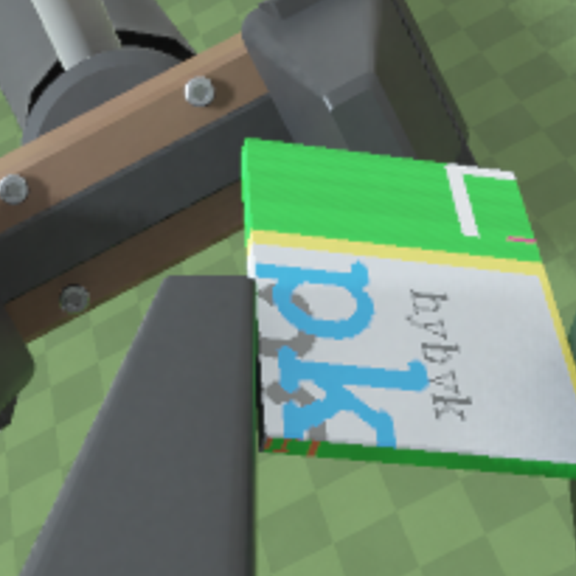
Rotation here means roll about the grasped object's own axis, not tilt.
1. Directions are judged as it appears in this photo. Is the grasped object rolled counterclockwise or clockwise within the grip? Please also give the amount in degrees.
Clockwise, 12°

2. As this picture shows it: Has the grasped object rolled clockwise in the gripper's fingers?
Yes

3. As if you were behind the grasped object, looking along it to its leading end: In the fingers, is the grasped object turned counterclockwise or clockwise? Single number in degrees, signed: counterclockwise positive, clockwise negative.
-12

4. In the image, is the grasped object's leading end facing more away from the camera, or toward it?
Away
